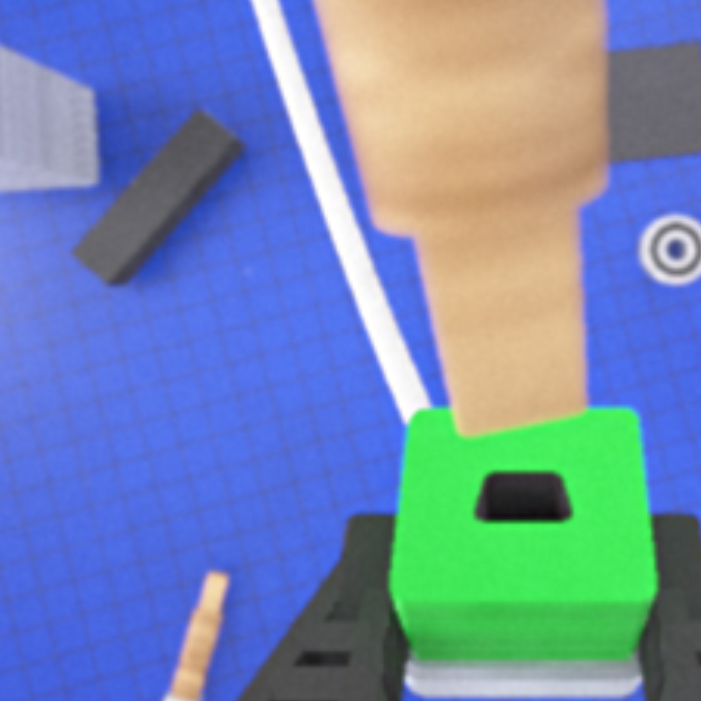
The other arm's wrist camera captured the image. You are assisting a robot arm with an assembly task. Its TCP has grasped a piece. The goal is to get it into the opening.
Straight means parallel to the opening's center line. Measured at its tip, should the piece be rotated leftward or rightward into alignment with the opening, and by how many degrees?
Leftward, 5°
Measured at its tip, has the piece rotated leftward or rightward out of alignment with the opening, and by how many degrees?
Rightward, 5°
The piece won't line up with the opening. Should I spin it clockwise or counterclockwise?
Spin it 11° clockwise.
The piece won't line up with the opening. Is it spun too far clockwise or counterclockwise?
It's spun 11° too far counterclockwise.
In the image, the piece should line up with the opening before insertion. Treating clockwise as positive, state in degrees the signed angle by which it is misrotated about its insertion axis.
-11°
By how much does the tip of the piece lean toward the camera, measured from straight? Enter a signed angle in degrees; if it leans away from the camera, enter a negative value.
6°
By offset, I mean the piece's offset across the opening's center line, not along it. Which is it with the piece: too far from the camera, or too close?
Too close to the camera, 5.3 mm.
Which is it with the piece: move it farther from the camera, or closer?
Move it farther from the camera, 5.3 mm.
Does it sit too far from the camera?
No.
